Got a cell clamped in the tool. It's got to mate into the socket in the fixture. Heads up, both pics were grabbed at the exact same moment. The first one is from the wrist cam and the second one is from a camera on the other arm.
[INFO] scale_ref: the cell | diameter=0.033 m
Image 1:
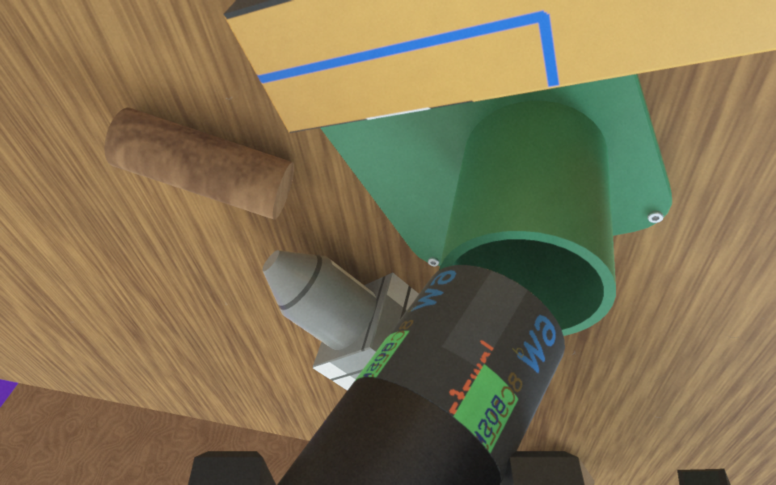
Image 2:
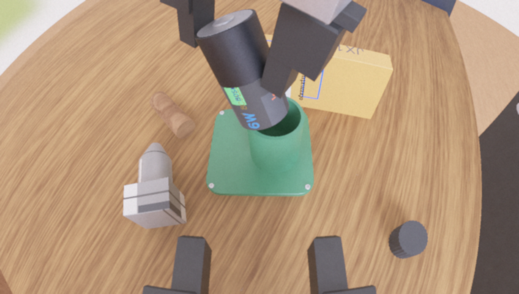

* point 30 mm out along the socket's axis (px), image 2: (275, 80)
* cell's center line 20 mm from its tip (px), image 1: (449, 389)
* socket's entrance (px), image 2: (275, 115)
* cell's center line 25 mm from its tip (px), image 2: (249, 79)
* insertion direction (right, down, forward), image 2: [0.04, 0.53, 0.85]
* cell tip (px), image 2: (263, 111)

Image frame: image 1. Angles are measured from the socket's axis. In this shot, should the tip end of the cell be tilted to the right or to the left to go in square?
It should be tilted to the left.

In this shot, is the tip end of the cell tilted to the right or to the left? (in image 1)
It's tilted to the right.
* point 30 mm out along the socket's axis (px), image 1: (512, 418)

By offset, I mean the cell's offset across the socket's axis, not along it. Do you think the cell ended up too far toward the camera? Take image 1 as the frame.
No
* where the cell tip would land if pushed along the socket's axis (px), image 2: (263, 117)
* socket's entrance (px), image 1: (522, 290)
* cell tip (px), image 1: (492, 319)
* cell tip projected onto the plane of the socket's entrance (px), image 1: (495, 299)

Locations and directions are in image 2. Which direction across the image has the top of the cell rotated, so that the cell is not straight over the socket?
Left

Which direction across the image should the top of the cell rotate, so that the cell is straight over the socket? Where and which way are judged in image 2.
Right
